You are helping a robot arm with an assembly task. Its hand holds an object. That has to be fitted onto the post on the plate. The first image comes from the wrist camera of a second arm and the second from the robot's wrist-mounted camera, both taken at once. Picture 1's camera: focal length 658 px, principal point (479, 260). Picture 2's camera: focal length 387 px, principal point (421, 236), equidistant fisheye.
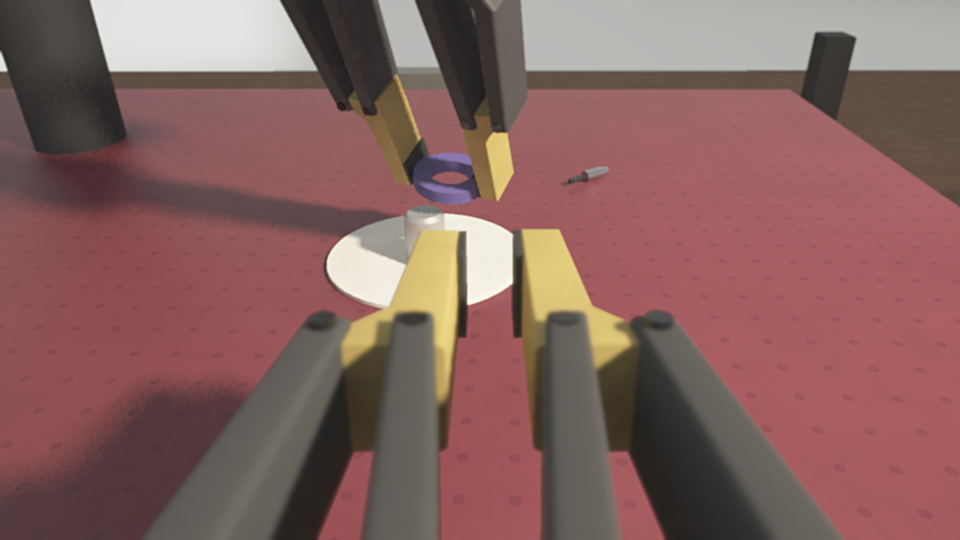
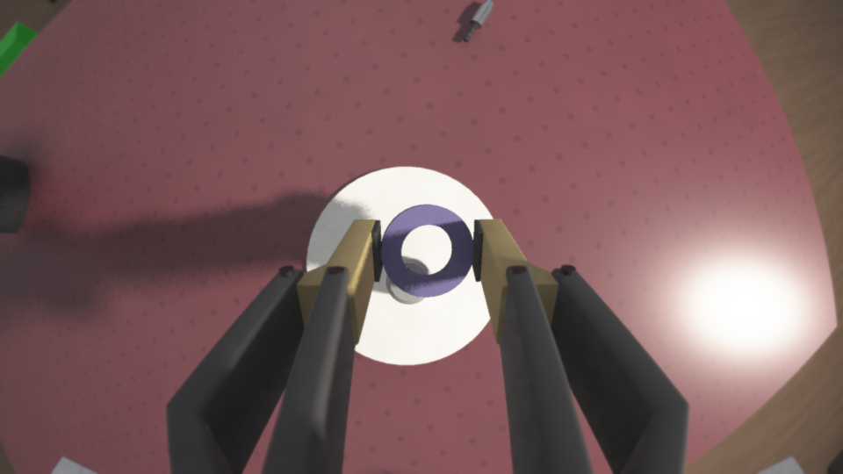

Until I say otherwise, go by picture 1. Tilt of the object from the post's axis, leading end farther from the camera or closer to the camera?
Farther

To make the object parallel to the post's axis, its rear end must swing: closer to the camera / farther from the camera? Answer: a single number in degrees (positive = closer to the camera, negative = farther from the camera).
-12

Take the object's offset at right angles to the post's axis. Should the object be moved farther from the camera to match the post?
No

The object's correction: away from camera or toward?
Toward the camera.
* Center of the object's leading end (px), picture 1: (450, 183)
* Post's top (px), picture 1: (423, 211)
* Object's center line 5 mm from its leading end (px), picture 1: (450, 175)
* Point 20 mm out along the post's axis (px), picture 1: (421, 175)
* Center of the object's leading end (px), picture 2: (426, 249)
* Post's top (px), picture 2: (408, 282)
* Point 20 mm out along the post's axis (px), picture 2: (406, 286)
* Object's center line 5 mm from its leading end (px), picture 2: (427, 251)
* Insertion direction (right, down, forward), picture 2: [0.02, 0.04, 1.00]
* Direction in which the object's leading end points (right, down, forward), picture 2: [-0.12, -0.12, 0.98]
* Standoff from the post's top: 0.012 m
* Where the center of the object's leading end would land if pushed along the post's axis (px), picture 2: (426, 249)
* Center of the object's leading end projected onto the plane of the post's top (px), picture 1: (451, 204)
